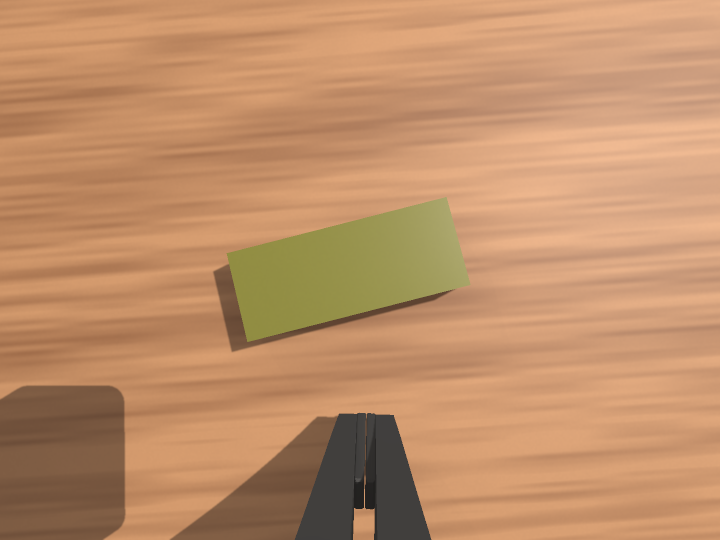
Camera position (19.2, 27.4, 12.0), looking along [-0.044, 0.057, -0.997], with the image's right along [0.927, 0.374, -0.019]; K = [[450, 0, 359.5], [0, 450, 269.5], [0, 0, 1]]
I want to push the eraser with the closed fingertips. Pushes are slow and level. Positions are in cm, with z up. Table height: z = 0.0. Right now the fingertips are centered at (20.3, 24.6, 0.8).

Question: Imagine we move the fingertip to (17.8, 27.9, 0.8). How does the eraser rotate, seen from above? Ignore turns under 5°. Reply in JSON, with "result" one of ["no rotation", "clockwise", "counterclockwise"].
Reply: {"result": "clockwise"}

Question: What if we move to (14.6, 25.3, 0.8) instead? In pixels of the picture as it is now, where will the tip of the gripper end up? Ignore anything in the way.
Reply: (166, 310)

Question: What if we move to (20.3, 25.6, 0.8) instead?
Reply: (381, 385)

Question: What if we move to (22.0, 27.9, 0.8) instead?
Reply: (479, 327)
